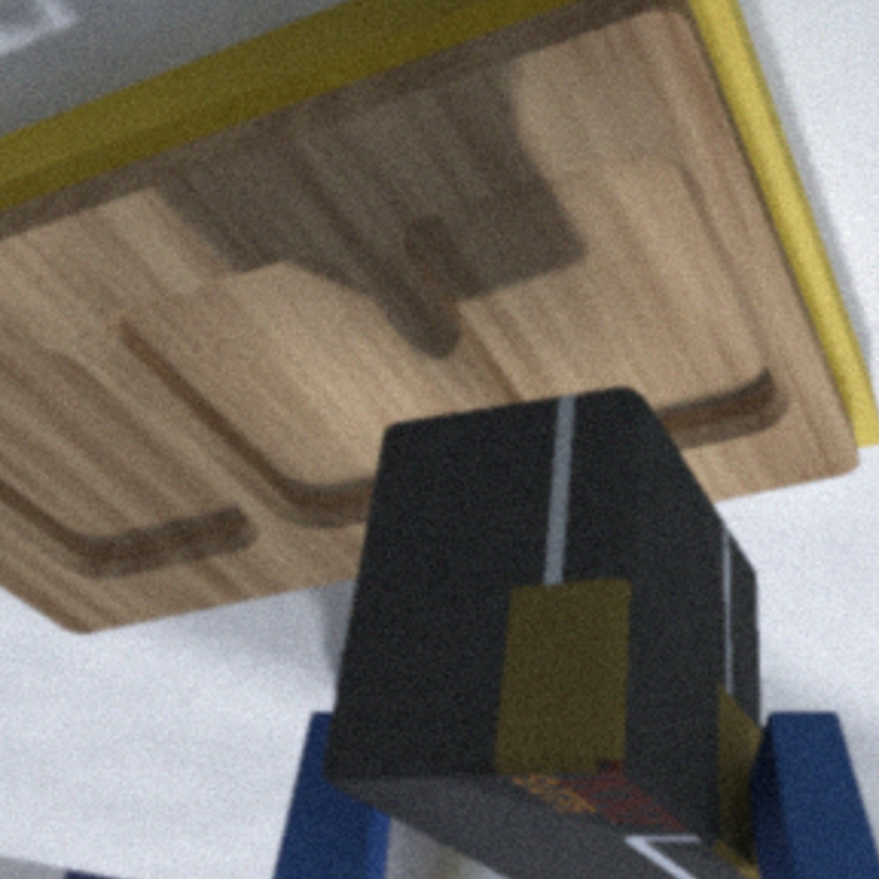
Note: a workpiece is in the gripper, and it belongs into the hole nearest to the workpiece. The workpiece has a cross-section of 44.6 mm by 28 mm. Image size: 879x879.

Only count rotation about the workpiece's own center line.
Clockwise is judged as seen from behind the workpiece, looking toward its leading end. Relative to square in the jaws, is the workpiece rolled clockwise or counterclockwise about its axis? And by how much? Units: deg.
counterclockwise, 24°
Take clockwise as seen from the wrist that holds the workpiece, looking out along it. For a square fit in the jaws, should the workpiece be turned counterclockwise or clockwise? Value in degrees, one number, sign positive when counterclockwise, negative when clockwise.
-24
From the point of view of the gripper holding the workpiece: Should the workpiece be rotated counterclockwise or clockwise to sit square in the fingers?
clockwise
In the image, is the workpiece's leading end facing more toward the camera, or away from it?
away
